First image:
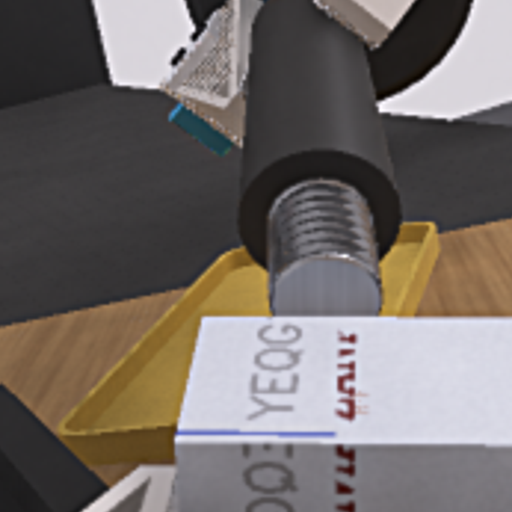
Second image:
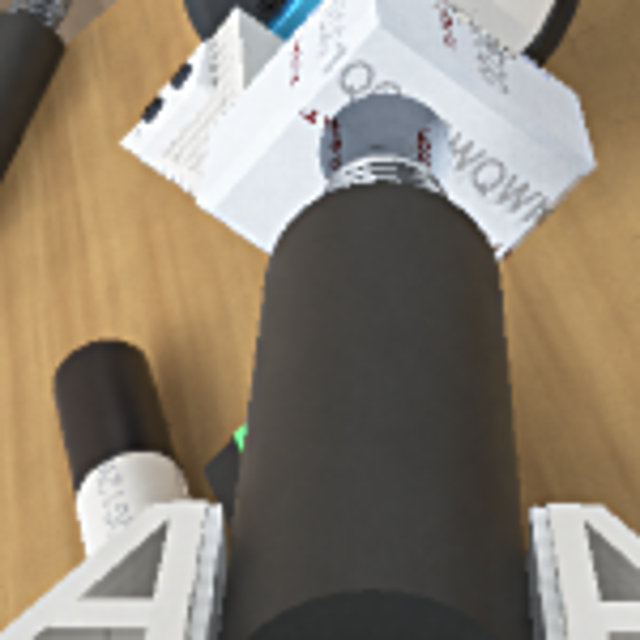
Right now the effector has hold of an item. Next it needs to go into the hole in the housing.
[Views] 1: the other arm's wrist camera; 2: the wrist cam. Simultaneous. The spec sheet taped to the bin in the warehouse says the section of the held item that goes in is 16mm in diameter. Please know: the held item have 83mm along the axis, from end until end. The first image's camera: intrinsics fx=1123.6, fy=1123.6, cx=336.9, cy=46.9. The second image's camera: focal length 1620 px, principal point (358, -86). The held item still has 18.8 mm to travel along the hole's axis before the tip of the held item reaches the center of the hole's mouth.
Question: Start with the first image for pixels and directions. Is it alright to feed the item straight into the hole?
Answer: No. Swing the item's rear end 5 deg to the right and 5 deg further from the camera, pivoting on its tip. Shift the item 1.6 mm to the right and 1.5 mm further from the camera. Then slide it straight in.
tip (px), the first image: (326, 303)
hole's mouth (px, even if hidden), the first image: (334, 405)
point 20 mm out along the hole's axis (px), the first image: (338, 308)
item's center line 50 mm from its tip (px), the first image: (311, 118)
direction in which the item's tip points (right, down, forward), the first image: [0.06, 0.44, -0.90]
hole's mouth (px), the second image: (385, 153)
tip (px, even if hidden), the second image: (384, 214)
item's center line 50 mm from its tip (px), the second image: (379, 453)
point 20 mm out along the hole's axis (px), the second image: (386, 236)
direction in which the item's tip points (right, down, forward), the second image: [0.02, -0.23, 0.97]
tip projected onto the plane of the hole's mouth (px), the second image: (383, 137)
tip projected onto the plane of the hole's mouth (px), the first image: (321, 394)
